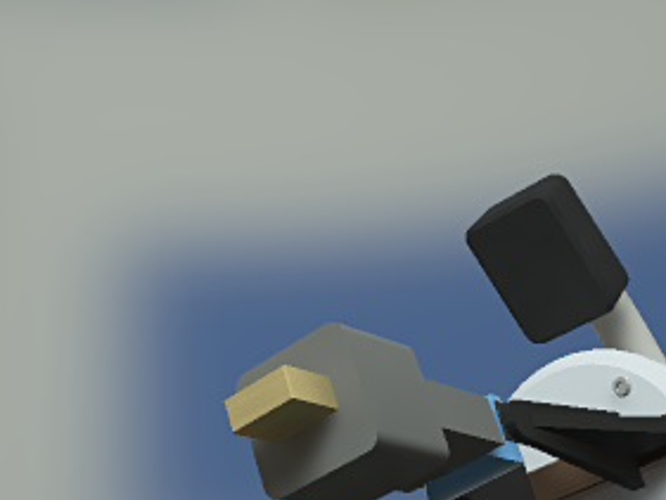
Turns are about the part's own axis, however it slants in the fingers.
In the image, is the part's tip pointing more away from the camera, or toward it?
Toward
